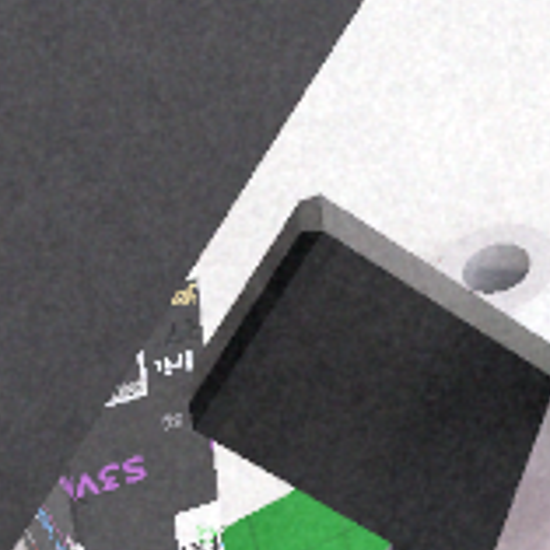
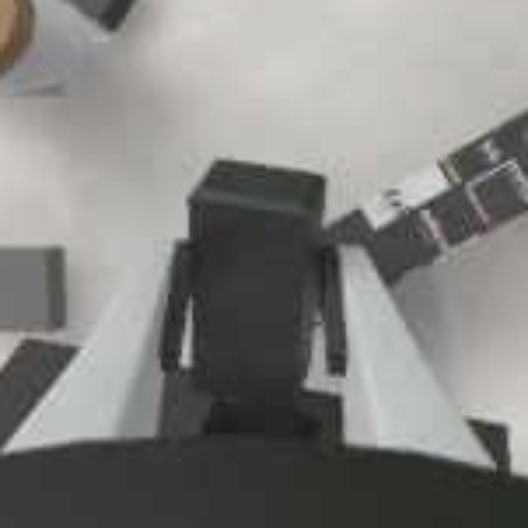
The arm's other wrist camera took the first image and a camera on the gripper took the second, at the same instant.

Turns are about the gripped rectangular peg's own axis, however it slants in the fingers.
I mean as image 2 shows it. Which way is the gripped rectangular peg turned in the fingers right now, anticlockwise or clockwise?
Clockwise
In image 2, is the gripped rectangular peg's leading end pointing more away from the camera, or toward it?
Away
